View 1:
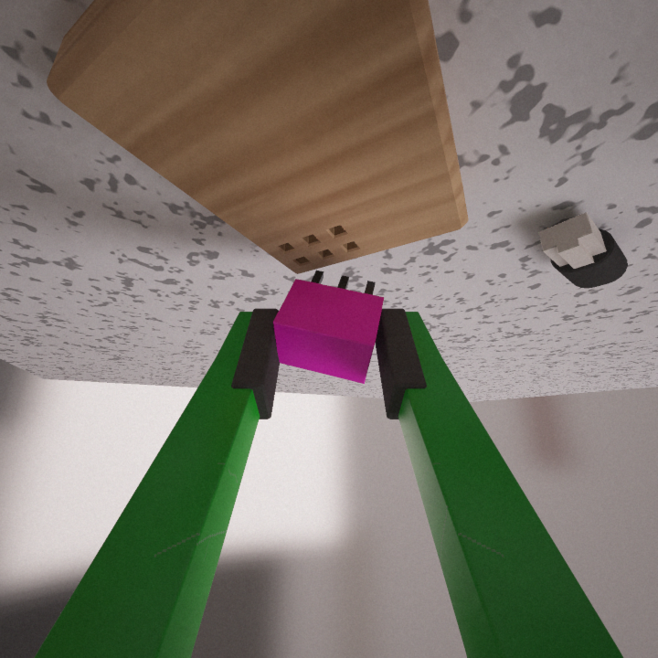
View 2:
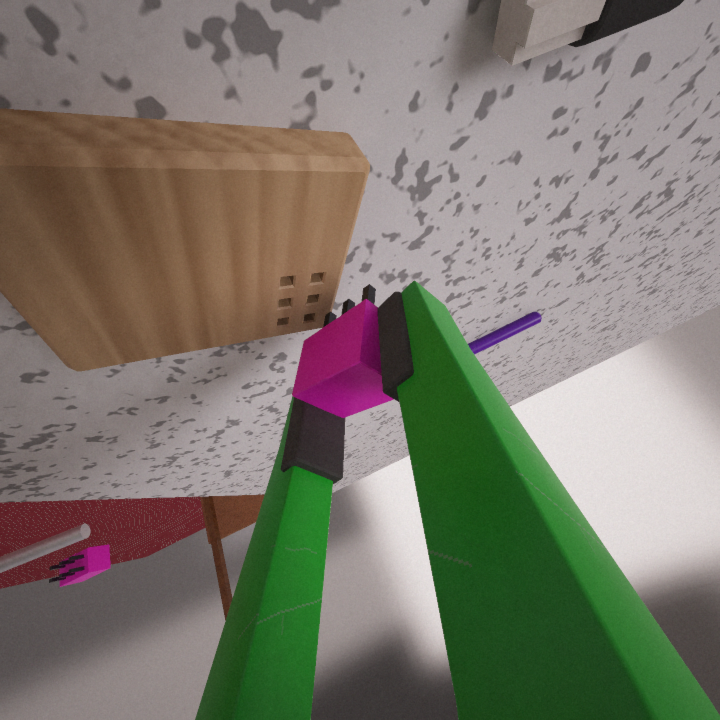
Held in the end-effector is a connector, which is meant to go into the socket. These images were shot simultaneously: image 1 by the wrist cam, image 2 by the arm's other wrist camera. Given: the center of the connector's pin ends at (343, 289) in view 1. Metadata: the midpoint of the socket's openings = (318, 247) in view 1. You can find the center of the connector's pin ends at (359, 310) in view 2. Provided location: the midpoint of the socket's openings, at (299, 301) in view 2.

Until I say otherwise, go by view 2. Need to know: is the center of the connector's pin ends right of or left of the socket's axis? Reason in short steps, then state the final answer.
Leading end at (359, 310), socket at (299, 301)
Gap along the axis ≈ 6.2 mm
Pushed straight in, it lands at (351, 293)
Its miss has a component of 50.5 px right
Scale that way ≈ 3.55 px/mm
Offset = 50.5 / 3.55 = 14.2 mm
Final answer: Right
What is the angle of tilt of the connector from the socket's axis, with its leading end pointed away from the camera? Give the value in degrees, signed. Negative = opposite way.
+12
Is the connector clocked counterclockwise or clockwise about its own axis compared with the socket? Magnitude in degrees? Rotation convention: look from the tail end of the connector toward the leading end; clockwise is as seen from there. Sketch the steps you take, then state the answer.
Across its leading end, its midline runs from (345, 300) to (372, 319)
Matched to the socket, that would run from (341, 305) to (377, 314)
So it's rolled about 29° clockwise
Final answer: Clockwise, 29°
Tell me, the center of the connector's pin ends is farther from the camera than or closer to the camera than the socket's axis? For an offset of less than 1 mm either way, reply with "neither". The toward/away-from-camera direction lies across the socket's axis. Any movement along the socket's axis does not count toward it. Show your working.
View 2: leading end at (359, 310), socket at (299, 301)
View 1: leading end at (343, 289), socket at (318, 247)
Let g be the gap along the axis, d the offset away from view 2's camera, and s the offset to the right in view 2
s ≈ 14.2 mm
In view 2 it looks 8.1 mm out along the axis: 0.79 g + 0.61 d - 0.06 s = 8.1
In view 1 it looks 8.3 mm across the axis (right is positive): -0.55 d + 0.84 s = 8.3
Solving: g = 6.2 mm, d = 6.6 mm
Final answer: Farther
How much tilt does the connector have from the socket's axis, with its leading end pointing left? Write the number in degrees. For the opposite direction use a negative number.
-26
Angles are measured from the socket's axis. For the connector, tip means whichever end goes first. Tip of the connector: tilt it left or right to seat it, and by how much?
Left by 26°
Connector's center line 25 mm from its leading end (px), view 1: (323, 349)
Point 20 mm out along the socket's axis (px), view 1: (317, 315)
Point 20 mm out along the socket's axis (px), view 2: (324, 362)
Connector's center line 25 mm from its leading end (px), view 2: (350, 387)
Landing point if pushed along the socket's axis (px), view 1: (343, 271)
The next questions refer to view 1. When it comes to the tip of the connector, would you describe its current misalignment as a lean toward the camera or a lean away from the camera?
Away
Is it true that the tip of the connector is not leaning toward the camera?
Yes
